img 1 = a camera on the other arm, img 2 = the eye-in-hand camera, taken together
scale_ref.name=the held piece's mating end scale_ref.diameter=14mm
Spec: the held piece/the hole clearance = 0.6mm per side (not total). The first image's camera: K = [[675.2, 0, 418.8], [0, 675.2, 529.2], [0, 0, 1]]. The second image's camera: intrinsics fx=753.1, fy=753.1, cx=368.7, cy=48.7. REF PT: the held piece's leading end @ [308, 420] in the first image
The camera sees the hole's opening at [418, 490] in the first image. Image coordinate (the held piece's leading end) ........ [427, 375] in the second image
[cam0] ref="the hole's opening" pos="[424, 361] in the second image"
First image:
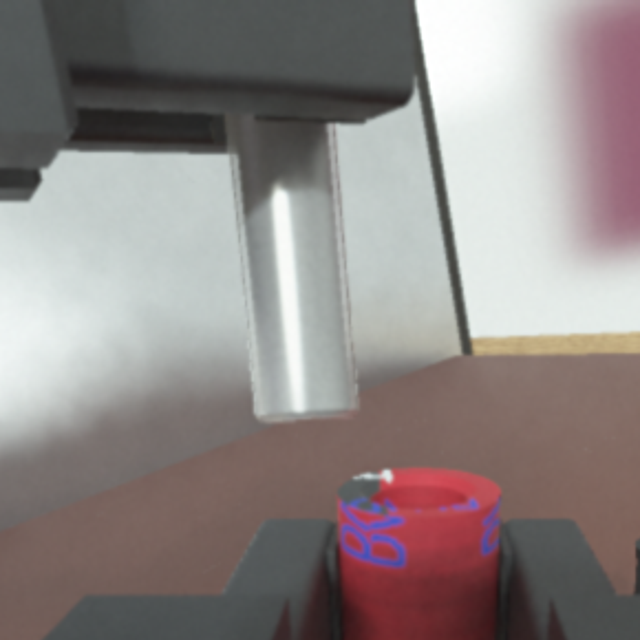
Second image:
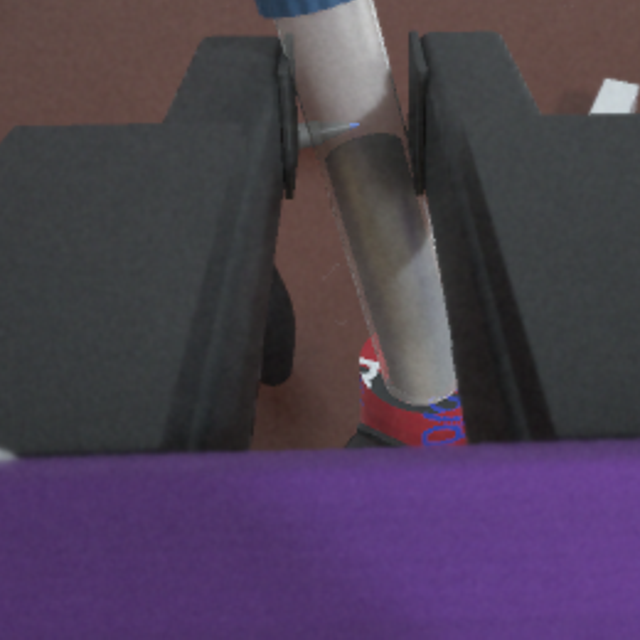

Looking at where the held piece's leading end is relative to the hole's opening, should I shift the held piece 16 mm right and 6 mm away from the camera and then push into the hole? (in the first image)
Not yet. Swing the held piece's rear end 3° right and 13° towards the camera, pivoting on its tip. Then make that move, and guide it straight in.
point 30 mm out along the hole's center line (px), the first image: [417, 282]
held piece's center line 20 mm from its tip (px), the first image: [294, 269]
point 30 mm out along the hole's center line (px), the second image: [425, 225]
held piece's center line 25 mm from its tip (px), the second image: [390, 245]
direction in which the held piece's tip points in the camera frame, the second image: [0.25, 0.93, 0.28]
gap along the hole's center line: 12 mm
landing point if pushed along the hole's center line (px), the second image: [426, 433]
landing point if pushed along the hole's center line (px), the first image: [314, 505]
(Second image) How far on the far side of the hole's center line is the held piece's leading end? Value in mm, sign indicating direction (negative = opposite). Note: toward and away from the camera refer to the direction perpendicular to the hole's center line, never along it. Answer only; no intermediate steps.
-17
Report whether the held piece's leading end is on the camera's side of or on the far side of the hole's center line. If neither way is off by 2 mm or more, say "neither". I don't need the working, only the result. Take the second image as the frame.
camera's side
